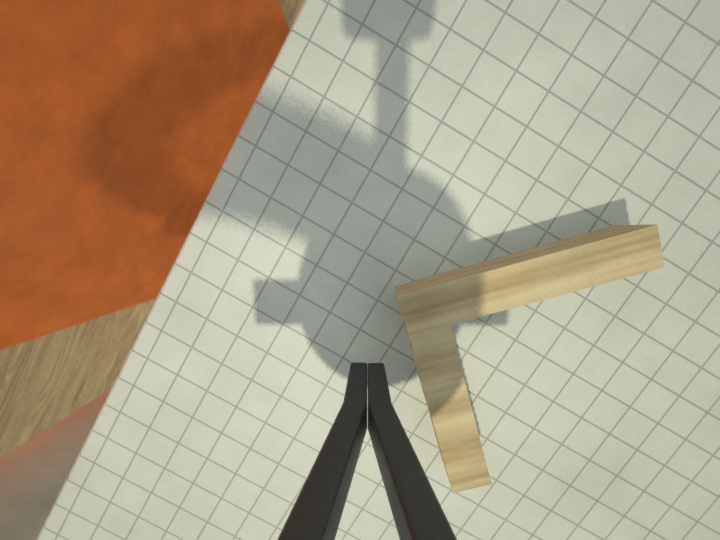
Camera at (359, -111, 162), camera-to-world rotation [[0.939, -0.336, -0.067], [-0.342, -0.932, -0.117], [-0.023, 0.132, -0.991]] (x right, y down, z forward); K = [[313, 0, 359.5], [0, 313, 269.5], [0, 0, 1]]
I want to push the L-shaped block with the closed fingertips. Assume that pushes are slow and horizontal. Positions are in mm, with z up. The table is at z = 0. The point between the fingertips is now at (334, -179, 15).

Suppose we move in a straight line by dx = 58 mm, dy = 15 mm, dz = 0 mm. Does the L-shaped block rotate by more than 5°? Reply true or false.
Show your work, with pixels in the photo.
The push goes from (367, 376) to (470, 310).
In the photo, it goes mostly right.
The center of mass is at (485, 330).
The push's line passes above the center of mass.
Pushing right, above the center of mass, turns it clockwise.
Answer: true

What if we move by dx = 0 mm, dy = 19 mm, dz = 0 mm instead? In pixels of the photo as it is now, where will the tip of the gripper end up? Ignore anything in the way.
(354, 341)

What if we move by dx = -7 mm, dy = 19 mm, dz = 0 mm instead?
(340, 347)

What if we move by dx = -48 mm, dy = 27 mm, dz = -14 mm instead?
(266, 347)
